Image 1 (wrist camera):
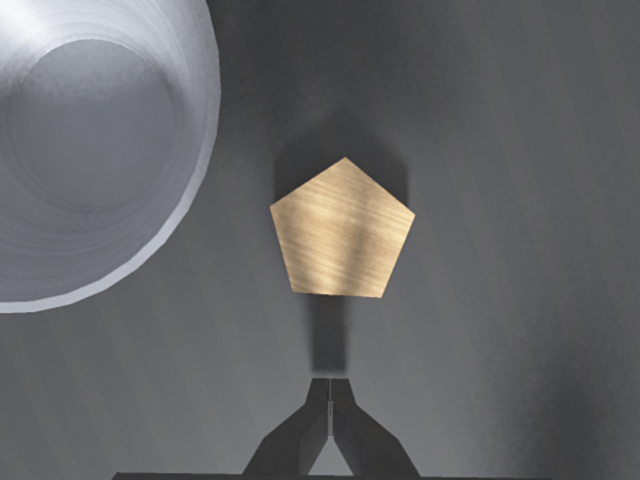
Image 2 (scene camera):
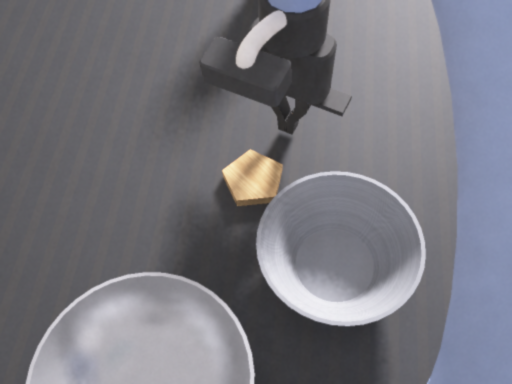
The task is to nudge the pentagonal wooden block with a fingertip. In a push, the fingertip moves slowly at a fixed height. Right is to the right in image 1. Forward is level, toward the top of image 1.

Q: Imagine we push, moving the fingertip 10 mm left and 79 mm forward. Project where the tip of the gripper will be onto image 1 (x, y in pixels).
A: (308, 222)

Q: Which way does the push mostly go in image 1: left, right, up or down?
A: up

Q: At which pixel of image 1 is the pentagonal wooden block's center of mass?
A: (340, 233)

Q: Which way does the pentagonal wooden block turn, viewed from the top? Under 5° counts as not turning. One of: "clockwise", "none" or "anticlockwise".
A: clockwise
